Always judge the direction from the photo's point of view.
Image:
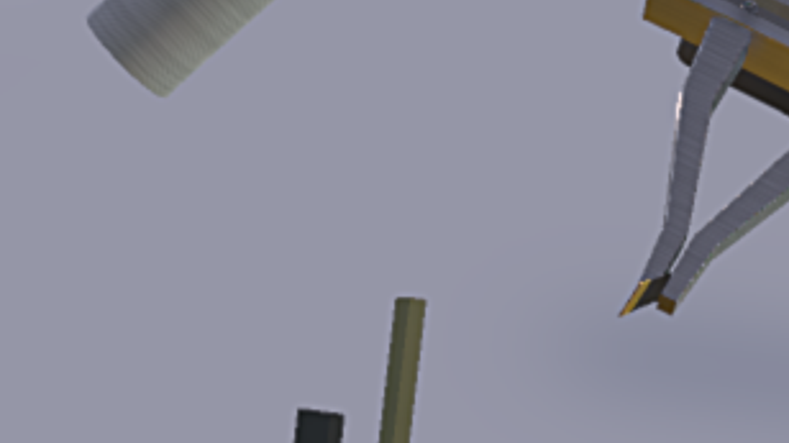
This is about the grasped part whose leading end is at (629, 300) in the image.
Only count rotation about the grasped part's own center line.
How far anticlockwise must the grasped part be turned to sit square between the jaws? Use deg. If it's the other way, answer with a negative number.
+6
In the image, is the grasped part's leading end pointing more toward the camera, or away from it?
toward
